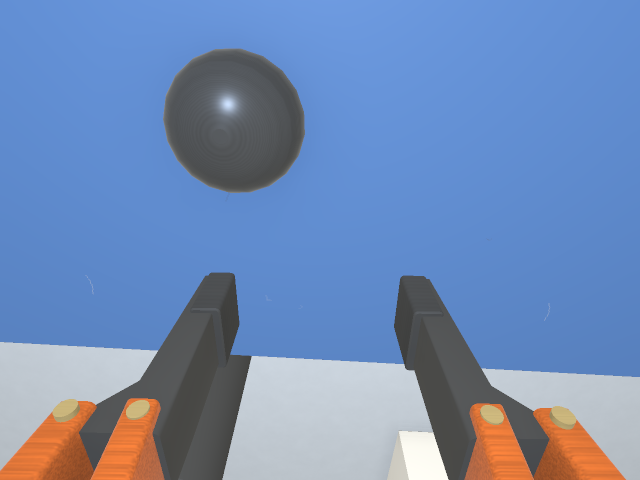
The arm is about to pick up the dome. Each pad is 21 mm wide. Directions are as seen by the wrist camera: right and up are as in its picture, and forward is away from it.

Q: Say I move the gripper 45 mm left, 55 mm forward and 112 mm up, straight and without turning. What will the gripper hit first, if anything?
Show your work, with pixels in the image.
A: Path of the gripper's tip: (317, 301) to (230, 67)
Height above the table: 96 mm to -2 mm
After 84 mm, a finger hits the dome at (190, 131).
Answer: The dome
